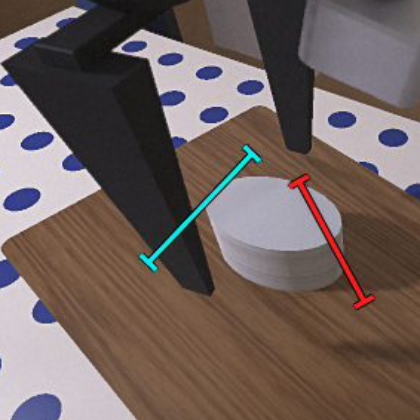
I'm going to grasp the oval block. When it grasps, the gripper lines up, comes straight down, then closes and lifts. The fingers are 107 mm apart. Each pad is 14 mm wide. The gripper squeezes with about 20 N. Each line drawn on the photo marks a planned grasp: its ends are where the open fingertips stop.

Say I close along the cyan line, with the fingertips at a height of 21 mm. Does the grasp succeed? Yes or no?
No
